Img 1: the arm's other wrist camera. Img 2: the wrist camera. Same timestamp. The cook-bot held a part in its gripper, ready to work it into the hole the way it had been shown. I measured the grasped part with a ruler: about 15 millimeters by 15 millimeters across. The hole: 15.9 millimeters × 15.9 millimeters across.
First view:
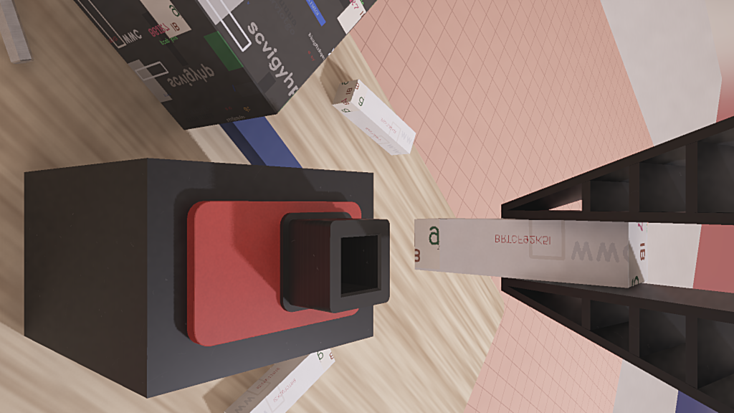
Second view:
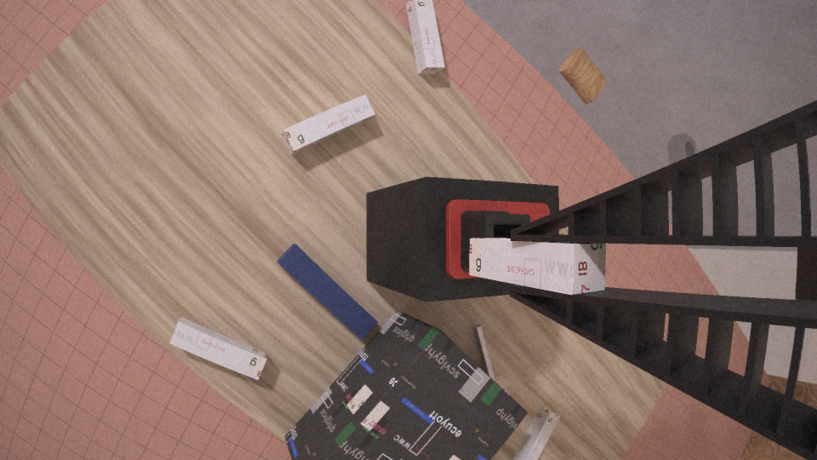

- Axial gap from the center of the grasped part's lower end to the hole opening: 9.7 mm
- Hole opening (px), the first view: (361, 263)
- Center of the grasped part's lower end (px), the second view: (484, 256)
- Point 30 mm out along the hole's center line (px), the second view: (552, 243)
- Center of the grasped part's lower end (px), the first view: (428, 242)
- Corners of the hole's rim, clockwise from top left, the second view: (494, 224), (522, 224), (522, 258), (494, 259)
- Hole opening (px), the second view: (509, 241)
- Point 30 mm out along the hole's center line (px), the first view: (448, 272)
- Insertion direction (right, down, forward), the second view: [-0.39, 0.00, 0.92]
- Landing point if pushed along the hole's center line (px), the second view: (472, 255)
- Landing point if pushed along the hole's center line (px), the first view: (404, 241)

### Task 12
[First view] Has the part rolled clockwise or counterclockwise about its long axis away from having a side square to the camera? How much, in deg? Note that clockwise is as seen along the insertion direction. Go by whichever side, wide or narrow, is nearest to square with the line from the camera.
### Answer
Counterclockwise, 5 degrees

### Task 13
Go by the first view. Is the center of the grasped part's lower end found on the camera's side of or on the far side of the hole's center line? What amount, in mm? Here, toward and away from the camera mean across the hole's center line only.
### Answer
Far side, 19.1 mm
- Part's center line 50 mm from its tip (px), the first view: (595, 250)
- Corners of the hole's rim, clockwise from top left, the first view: (342, 237), (379, 235), (379, 288), (342, 294)

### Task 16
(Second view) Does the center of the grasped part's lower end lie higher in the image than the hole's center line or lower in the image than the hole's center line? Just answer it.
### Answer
Lower

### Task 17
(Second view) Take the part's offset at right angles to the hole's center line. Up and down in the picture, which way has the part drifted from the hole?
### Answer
Down
